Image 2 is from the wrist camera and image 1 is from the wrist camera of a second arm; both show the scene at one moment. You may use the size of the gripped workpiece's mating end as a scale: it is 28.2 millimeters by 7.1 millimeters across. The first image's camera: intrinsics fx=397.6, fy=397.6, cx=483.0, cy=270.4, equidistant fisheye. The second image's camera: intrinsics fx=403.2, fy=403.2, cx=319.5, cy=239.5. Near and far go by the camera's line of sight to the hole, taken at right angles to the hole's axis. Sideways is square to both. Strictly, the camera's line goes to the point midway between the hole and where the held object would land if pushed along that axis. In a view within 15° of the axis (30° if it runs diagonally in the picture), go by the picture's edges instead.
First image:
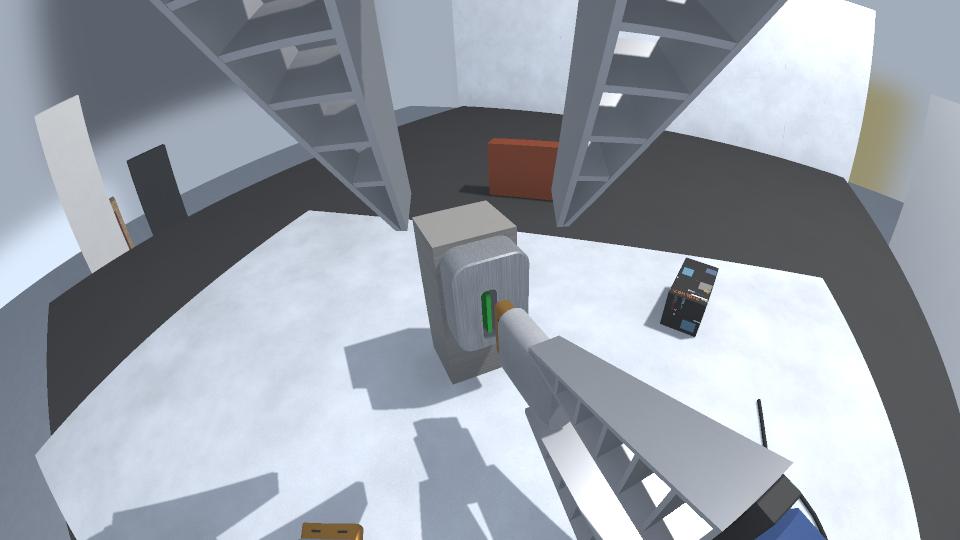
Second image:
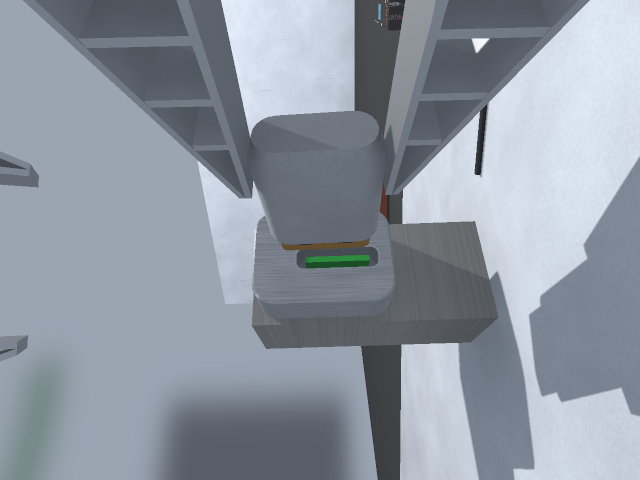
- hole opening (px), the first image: [490, 315]
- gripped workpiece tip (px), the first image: [502, 327]
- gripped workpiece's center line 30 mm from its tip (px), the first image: [538, 372]
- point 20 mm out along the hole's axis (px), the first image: [509, 342]
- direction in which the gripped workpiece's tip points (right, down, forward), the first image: [-0.41, -0.47, 0.79]
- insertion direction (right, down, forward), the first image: [-0.40, -0.49, 0.77]
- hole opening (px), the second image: [337, 257]
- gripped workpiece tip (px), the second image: [325, 239]
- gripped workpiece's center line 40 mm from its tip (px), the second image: [316, 156]
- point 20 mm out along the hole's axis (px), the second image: [337, 228]
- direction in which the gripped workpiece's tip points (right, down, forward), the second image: [0.06, 0.49, 0.87]
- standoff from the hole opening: 14 mm
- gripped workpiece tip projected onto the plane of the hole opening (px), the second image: [326, 258]
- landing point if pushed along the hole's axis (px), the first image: [489, 309]
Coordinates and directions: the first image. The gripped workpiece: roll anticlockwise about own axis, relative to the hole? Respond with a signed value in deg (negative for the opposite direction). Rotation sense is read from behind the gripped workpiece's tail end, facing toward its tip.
0
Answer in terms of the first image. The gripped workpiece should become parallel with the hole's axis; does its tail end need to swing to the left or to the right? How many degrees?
left, 1°
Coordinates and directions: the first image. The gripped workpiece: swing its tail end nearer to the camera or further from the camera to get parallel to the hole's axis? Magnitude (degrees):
further, 1°
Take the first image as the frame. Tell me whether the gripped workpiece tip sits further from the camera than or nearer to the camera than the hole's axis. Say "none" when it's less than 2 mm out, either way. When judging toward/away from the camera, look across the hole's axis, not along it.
nearer
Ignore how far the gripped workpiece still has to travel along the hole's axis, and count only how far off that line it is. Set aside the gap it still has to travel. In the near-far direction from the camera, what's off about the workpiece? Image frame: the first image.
It's too near the camera.
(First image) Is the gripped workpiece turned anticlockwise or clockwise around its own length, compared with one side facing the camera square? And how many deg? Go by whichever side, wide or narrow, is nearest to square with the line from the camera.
clockwise, 26°
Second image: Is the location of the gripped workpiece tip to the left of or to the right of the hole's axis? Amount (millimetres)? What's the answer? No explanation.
left, 4 mm
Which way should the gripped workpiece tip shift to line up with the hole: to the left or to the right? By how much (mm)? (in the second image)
right, 4 mm
